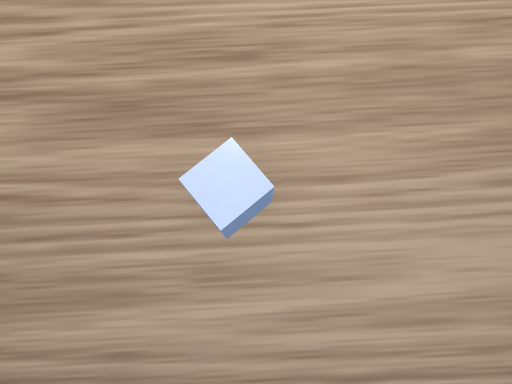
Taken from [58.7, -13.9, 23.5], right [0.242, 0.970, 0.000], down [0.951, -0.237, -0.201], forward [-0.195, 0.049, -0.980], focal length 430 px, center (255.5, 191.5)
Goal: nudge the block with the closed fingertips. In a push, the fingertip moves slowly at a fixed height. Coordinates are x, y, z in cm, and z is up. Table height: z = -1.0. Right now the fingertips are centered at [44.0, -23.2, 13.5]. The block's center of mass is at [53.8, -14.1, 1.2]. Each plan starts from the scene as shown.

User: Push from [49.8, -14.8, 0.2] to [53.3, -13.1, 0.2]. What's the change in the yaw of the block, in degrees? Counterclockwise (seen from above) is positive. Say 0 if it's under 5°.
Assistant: -36

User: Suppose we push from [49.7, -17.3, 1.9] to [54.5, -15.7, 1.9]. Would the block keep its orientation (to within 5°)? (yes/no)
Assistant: no

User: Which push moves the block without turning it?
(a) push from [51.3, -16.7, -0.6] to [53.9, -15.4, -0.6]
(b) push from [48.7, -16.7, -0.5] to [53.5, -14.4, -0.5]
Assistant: (b)

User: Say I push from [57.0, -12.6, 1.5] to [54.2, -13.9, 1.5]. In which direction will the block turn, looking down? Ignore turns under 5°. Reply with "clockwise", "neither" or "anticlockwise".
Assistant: neither

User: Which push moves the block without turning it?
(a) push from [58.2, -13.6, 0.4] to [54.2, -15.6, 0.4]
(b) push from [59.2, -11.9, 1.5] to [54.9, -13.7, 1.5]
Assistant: (b)
